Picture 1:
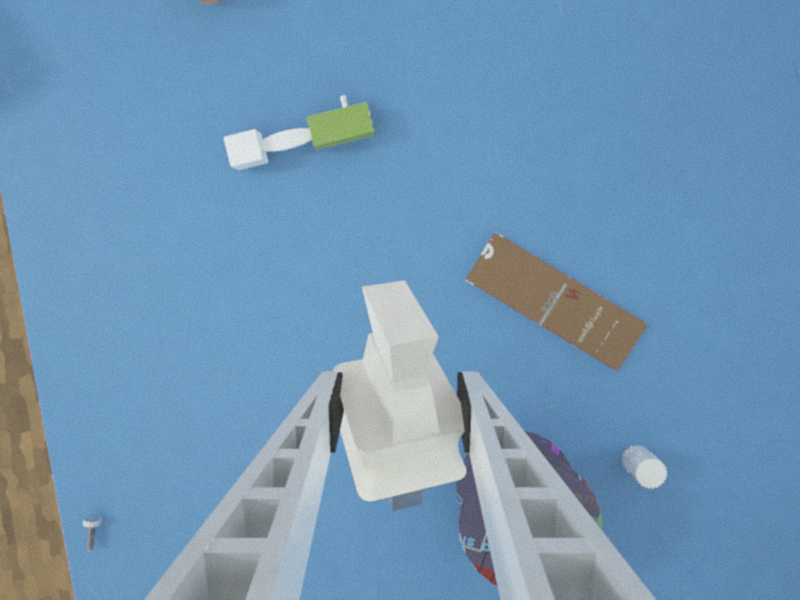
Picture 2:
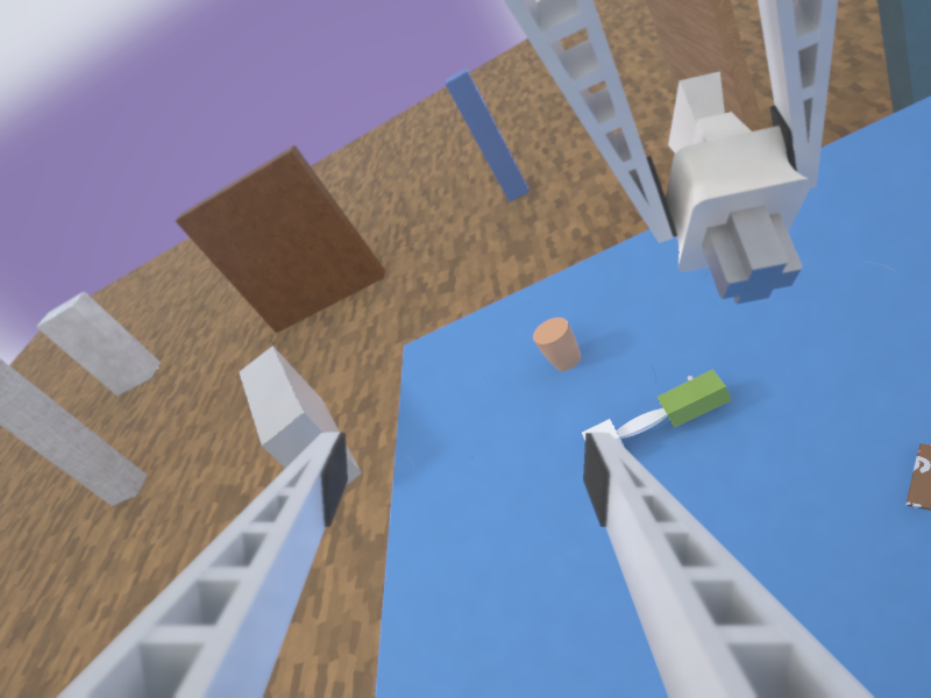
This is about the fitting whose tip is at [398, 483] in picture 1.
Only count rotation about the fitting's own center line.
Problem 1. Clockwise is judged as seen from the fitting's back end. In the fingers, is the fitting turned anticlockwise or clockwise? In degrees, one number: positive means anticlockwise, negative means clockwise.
+16.5

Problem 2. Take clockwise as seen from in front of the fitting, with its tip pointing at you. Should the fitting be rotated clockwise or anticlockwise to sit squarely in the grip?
anticlockwise

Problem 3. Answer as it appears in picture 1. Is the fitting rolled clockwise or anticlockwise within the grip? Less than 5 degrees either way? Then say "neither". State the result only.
anticlockwise

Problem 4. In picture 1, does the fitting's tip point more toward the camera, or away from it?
away

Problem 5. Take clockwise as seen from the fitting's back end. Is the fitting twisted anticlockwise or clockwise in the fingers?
anticlockwise
